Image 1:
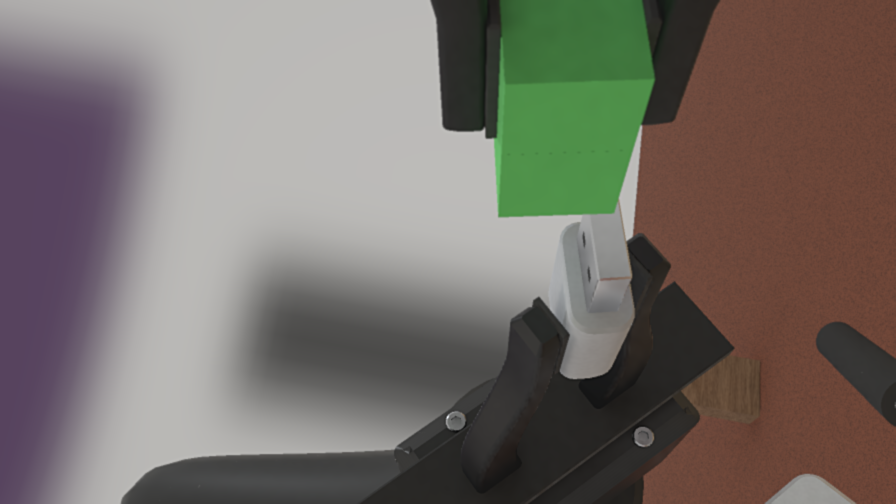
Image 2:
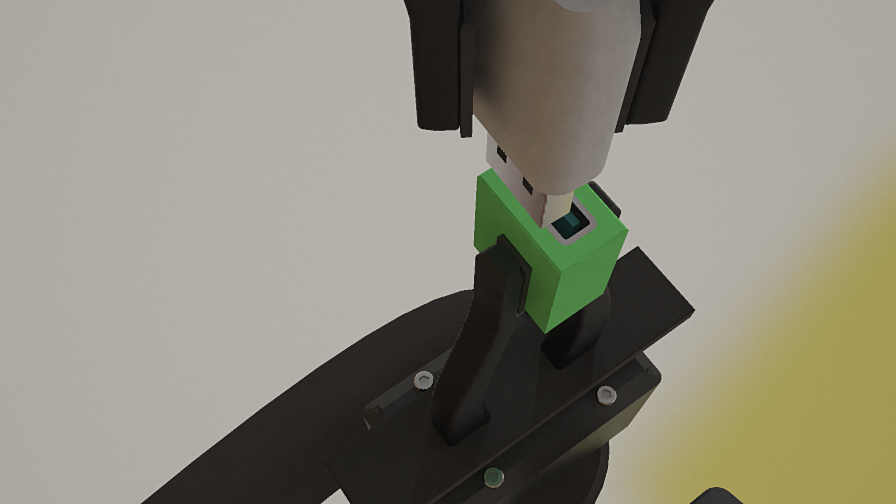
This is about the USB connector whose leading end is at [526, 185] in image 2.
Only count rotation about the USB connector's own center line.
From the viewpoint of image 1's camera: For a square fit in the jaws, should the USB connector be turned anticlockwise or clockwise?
anticlockwise
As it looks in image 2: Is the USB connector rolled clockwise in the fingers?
no
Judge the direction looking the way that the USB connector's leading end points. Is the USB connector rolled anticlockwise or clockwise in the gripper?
anticlockwise
